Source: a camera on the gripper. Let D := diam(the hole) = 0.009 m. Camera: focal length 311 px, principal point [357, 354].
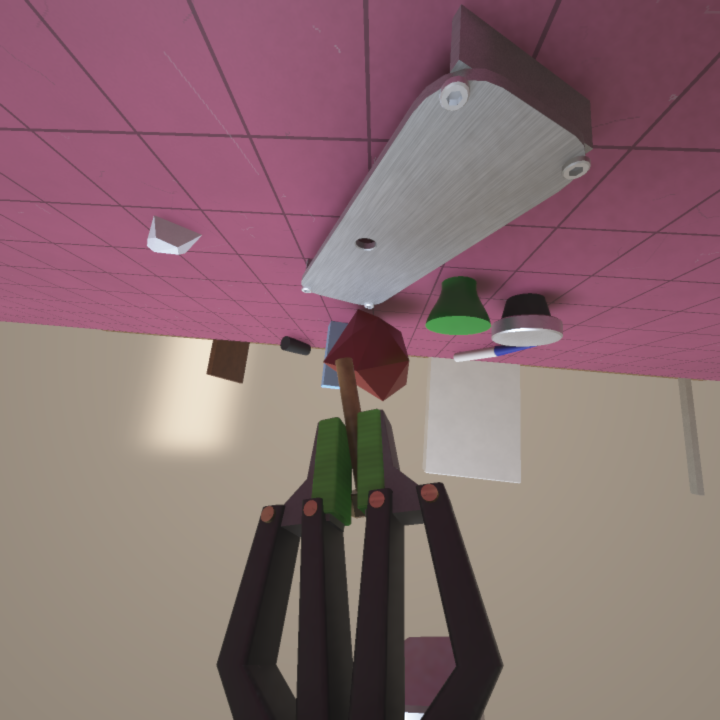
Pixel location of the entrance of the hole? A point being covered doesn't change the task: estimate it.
[365, 244]

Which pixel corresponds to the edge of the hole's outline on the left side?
[355, 243]

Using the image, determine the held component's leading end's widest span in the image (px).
17

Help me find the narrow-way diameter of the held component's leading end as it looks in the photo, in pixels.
5

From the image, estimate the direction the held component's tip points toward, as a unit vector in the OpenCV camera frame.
[-0.17, -0.95, 0.28]

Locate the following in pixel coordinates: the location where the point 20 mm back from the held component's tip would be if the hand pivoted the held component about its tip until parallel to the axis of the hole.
[338, 409]

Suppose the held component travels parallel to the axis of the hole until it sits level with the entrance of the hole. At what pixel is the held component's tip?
[356, 245]

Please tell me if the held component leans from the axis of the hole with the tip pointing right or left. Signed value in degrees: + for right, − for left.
-15

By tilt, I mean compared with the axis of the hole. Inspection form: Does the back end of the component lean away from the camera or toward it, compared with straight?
The back end leans 5° toward the camera.

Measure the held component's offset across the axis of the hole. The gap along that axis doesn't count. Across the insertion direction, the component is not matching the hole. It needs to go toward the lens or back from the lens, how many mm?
Toward the lens, 1 mm.
